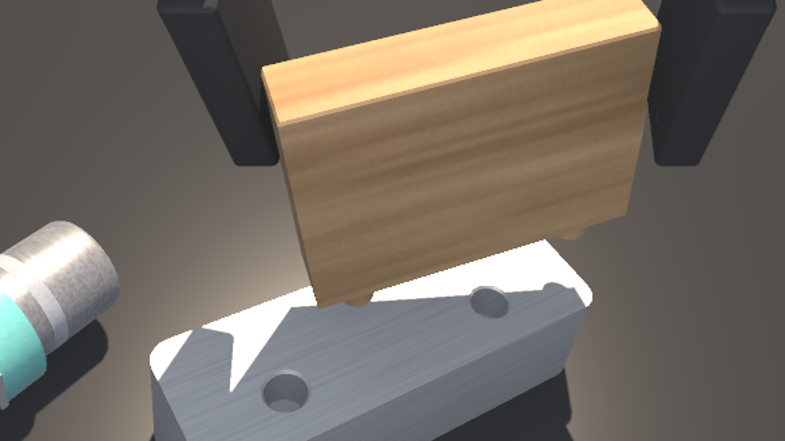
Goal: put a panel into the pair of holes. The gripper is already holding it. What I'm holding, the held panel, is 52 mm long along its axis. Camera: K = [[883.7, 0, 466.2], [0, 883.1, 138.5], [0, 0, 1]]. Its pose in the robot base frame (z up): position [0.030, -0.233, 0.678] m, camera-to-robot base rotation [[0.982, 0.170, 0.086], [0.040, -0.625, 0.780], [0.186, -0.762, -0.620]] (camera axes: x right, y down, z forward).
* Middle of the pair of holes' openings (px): (395, 342)
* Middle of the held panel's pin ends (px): (466, 260)
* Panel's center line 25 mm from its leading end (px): (466, 170)
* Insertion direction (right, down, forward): [-0.19, 0.76, 0.62]
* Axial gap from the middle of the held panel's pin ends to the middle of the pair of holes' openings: 6 mm
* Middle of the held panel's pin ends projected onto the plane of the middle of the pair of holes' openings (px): (460, 283)
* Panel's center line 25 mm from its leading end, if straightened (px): (494, 159)

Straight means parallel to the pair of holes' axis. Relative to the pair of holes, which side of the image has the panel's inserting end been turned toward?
Right

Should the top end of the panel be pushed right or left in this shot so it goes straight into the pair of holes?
Right.

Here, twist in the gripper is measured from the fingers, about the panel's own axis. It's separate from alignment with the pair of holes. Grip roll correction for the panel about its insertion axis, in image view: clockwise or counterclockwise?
clockwise

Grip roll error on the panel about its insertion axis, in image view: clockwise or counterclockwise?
counterclockwise

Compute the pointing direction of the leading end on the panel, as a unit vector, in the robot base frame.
[0.18, 0.14, -0.97]

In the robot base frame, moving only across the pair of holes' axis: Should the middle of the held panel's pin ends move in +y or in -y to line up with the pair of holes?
-y

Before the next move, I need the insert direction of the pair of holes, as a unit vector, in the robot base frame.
[0.00, 0.00, -1.00]

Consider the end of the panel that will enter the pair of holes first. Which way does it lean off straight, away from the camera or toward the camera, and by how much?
Away from the camera, 9°

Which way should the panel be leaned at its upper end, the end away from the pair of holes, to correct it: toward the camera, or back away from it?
Back away from it

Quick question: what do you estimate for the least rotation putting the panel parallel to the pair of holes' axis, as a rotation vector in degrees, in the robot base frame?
[-8, 10, 0]

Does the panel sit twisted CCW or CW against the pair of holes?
It sits twisted 14° CW.

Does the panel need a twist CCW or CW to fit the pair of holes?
It needs a 14° twist CCW.

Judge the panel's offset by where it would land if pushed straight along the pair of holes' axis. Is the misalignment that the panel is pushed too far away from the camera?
Yes

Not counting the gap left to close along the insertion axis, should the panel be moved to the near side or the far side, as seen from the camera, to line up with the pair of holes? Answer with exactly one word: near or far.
near
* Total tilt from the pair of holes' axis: 13 degrees
